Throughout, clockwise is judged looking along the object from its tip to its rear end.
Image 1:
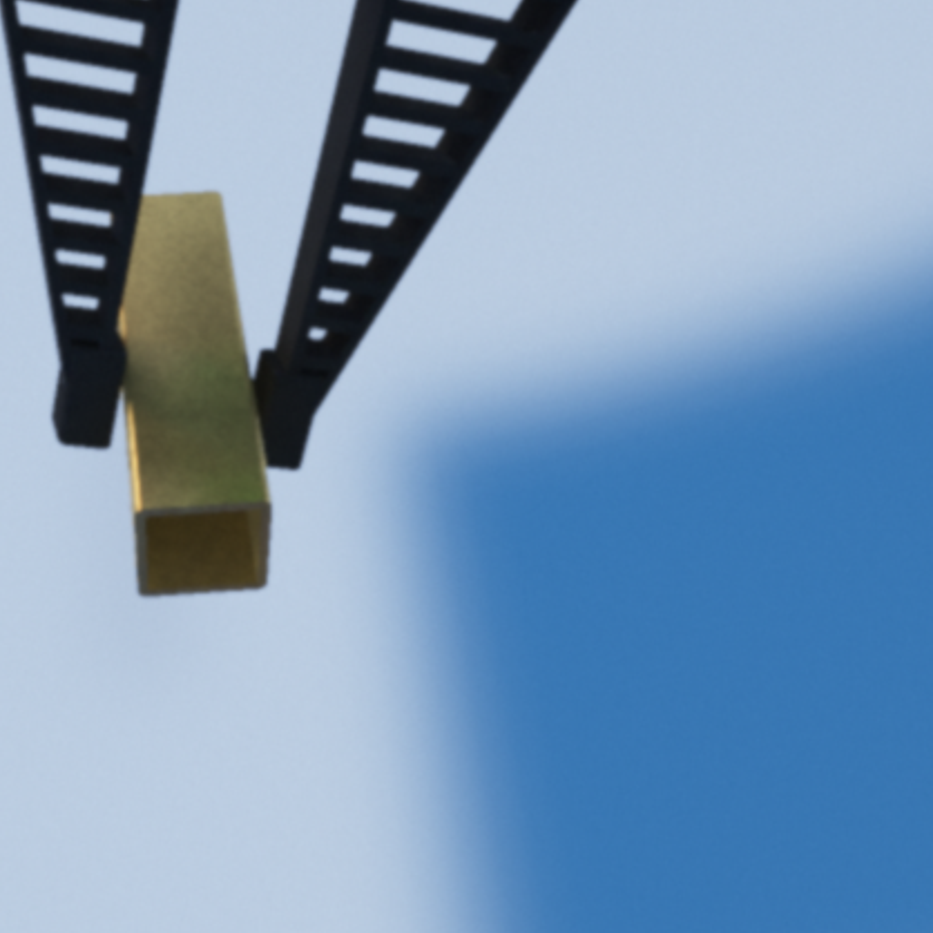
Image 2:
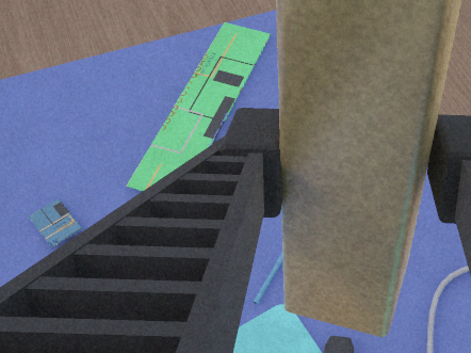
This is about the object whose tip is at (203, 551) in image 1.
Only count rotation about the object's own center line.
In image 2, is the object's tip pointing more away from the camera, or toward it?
Away

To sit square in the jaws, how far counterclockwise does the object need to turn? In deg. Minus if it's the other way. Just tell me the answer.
-15

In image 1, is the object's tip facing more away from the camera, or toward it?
Toward

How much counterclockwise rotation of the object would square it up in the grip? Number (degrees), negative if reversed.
-15
